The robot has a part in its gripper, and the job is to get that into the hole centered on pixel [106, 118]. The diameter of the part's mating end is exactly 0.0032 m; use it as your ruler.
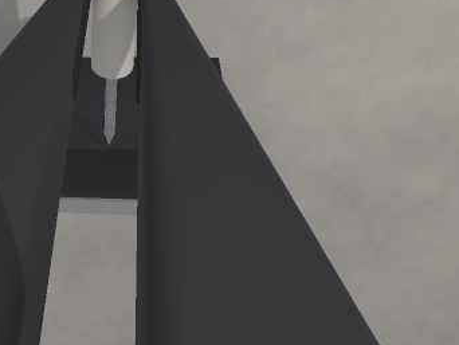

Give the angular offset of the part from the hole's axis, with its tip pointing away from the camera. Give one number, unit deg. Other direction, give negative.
8
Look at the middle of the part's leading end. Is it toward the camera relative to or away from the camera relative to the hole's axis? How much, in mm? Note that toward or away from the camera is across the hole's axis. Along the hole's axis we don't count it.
toward, 16 mm
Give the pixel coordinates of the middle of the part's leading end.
(109, 143)
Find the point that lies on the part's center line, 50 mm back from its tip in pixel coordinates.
(114, 11)
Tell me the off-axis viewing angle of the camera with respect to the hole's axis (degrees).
51°
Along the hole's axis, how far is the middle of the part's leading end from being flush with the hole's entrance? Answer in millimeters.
4 mm
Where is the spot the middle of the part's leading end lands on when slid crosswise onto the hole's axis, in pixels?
(105, 109)
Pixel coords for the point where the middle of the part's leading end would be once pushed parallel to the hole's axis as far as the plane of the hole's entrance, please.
(109, 152)
